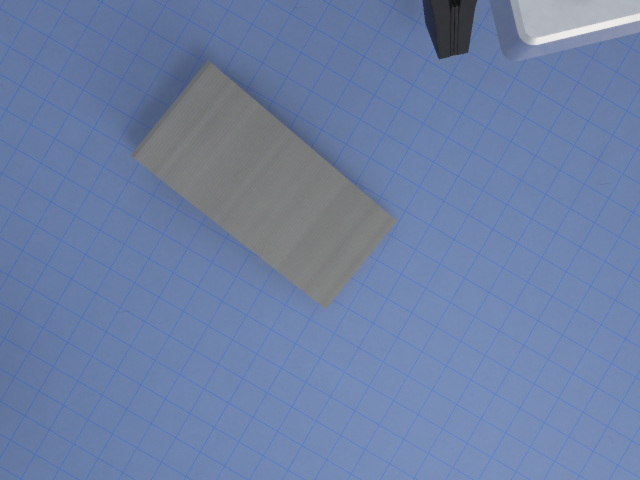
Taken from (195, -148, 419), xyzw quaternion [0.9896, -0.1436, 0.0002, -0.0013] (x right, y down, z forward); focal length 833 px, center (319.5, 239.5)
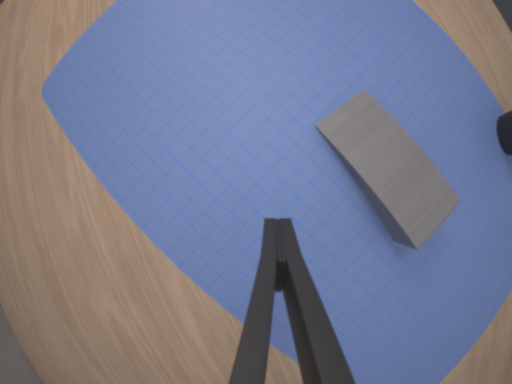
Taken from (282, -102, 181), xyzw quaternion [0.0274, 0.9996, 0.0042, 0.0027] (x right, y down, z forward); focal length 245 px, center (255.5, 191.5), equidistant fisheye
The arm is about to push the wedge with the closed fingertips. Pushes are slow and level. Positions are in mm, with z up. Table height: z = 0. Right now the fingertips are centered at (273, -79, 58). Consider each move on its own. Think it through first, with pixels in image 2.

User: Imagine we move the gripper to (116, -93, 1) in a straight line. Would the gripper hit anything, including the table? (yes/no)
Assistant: Path of the gripper's tip: (276, 235) to (439, 191)
Height above the table: 58 mm to 1 mm
After 84 mm, a finger hits the wedge at (391, 213).
Answer: yes

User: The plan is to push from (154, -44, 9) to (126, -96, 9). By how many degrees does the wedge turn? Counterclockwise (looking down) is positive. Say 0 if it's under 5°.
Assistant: Center of mass: (400, 180)
Path: (413, 251) to (437, 188)
Looking along the push, its line passes 43 mm right of the center of mass.
Pushing on the right turns it counterclockwise.
Answer: 18

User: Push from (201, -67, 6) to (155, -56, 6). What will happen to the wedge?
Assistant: Center of mass: (400, 180)
Path: (364, 229) to (410, 237)
Looking along the push, its line passes 43 mm right of the center of mass.
Pushing on the right turns it counterclockwise.
Answer: It slides, and turns counterclockwise by about 20° (seen from above).
